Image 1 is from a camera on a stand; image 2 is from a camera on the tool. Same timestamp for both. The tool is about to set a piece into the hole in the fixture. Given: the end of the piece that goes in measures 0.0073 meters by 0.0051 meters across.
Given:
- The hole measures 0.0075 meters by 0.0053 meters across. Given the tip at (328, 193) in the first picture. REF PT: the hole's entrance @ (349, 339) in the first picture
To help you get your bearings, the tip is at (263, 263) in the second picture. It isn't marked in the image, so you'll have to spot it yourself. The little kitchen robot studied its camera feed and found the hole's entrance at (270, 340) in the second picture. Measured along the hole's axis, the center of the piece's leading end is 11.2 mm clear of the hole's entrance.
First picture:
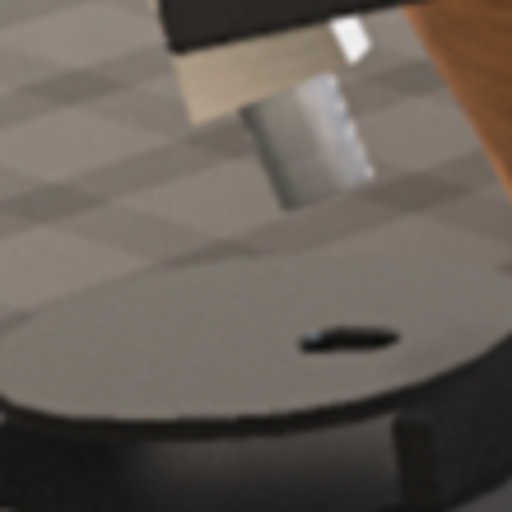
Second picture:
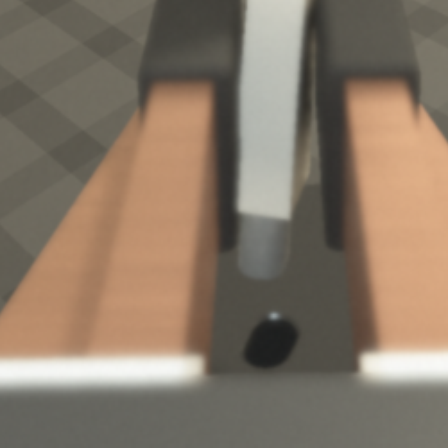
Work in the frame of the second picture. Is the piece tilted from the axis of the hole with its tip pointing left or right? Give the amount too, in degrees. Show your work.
Tip at (263, 263)
20 mm back along its center line: (277, 88)
If it were straight, that would be at (248, 110)
The difference has a component of 32.0 px right
At about 9.66 px/mm, that's 32.0 / 9.66 = 3.3 mm
Its tail end leans asin(3.3 / 20) = 9° that way, so its tip points left
=> Left, 9°
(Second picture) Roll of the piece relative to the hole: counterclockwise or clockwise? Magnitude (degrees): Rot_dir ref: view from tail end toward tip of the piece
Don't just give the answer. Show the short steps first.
Across its tip, its midline runs from (240, 260) to (286, 267)
Matched to the hole, that would run from (241, 258) to (285, 269)
So it's rolled about 10° counterclockwise
=> Counterclockwise, 10°
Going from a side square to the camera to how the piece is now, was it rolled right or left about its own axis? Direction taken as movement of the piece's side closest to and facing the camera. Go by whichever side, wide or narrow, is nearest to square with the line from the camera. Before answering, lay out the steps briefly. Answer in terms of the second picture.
Across its tip, its midline runs from (240, 260) to (286, 267)
Square to the camera, that would run from (240, 261) to (286, 265)
So it's rolled about 9° left
=> Left
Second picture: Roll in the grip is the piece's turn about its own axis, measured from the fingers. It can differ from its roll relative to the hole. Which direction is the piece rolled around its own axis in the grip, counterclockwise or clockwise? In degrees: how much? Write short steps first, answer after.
Across its tip, its midline runs from (240, 260) to (286, 267)
Square in the fingers, that would run from (240, 262) to (286, 265)
So it's rolled about 11° clockwise
=> Clockwise, 11°
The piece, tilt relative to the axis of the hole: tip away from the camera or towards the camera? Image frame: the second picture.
Towards
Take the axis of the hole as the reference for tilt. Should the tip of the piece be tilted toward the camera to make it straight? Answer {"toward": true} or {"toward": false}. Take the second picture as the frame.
{"toward": false}
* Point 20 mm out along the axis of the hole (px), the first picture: (309, 77)
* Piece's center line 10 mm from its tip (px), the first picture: (273, 66)
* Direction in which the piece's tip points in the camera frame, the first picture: [0.38, 0.89, 0.23]
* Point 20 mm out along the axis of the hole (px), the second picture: (256, 198)
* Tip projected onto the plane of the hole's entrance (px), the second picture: (270, 340)
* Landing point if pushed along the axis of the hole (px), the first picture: (350, 339)
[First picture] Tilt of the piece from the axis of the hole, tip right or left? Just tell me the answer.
Right
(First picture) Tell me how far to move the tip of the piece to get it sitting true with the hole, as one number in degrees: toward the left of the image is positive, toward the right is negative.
14°
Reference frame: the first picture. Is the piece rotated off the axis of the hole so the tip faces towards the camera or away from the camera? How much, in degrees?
Towards, 9°
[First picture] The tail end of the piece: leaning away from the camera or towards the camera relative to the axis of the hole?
Away
